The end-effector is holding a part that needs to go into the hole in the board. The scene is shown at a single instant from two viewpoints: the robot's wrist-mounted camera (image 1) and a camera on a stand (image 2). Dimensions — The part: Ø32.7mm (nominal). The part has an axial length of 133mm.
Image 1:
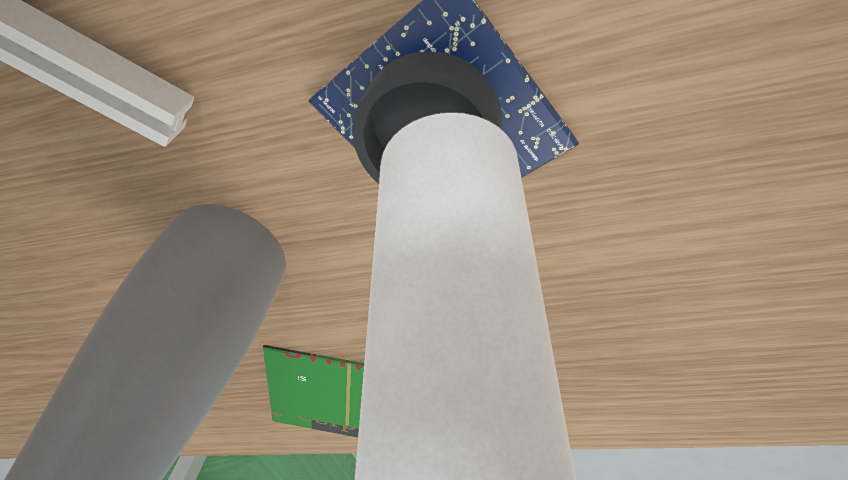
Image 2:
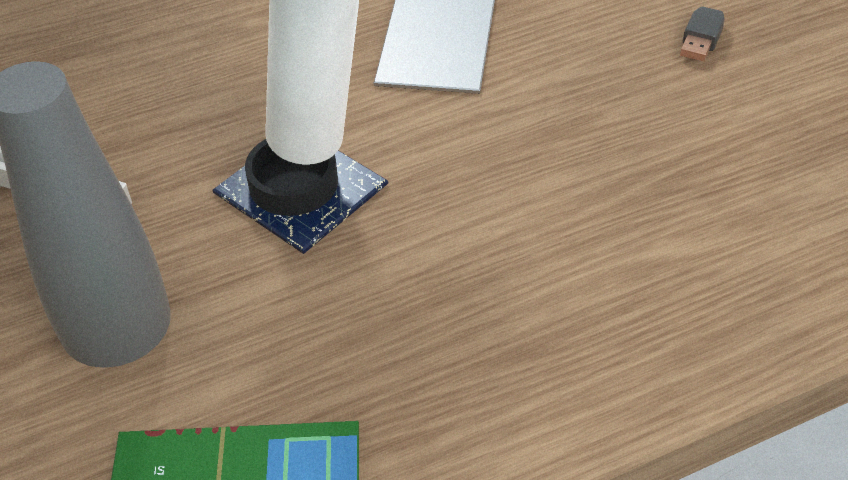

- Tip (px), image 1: (449, 170)
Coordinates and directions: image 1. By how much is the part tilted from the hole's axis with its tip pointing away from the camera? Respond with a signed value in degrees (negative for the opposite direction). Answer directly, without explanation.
-6
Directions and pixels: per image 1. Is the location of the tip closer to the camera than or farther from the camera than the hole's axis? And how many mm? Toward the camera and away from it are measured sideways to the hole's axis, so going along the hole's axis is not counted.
Closer, 2.7 mm
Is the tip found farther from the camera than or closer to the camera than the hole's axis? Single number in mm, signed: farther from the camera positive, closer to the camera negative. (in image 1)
-2.7
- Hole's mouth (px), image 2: (290, 163)
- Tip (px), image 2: (304, 134)
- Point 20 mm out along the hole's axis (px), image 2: (284, 128)
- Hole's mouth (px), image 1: (425, 142)
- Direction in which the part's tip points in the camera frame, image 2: [-0.13, 0.57, 0.81]
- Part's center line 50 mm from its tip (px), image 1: (458, 356)
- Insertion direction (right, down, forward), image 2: [0.02, 0.66, 0.75]
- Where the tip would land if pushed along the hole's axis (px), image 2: (307, 158)
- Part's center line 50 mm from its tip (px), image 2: (310, 50)
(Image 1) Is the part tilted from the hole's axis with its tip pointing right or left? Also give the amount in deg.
Left, 9°
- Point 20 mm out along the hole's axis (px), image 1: (413, 185)
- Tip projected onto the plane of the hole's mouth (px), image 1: (455, 140)
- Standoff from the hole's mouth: 14.5 mm
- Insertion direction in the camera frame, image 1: [0.14, -0.64, 0.76]
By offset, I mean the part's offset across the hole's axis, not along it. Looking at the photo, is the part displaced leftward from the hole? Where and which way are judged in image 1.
No
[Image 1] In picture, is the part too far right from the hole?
Yes
